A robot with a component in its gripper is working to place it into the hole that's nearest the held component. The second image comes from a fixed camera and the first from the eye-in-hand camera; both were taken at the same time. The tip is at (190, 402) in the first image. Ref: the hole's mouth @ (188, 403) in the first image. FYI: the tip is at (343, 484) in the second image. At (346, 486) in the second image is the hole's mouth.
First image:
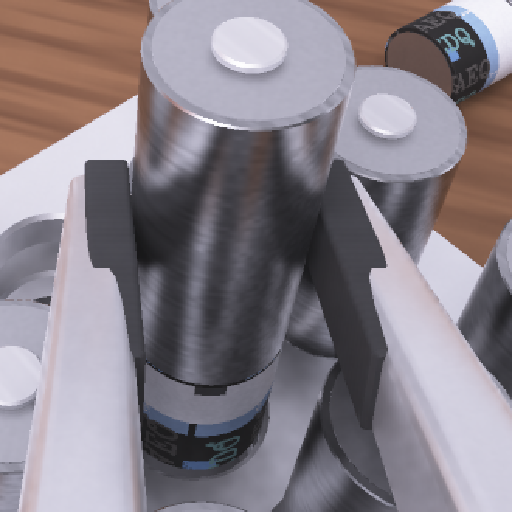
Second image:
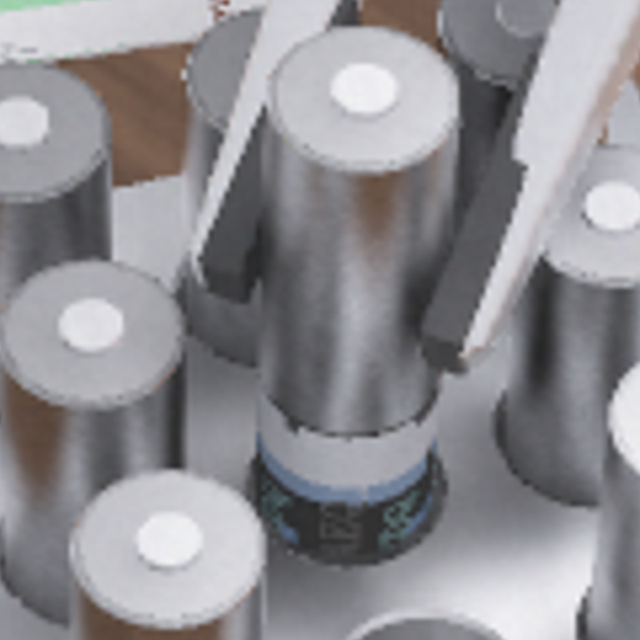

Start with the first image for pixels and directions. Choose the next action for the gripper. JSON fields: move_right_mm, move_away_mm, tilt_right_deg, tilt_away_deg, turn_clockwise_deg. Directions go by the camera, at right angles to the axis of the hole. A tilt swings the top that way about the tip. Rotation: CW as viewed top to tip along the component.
{"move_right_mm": -0.3, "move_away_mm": -0.1, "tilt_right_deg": 0, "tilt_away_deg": 0, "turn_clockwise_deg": 0}
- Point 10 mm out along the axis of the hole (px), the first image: (194, 368)
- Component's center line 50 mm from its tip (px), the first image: (226, 181)
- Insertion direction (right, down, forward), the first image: [0.00, 0.67, 0.74]
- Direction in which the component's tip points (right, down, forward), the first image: [0.00, 0.67, 0.74]
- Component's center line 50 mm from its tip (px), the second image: (358, 214)
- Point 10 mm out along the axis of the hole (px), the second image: (348, 434)
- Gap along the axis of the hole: 0.2 mm
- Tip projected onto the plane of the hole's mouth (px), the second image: (343, 486)
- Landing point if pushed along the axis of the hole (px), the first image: (190, 403)
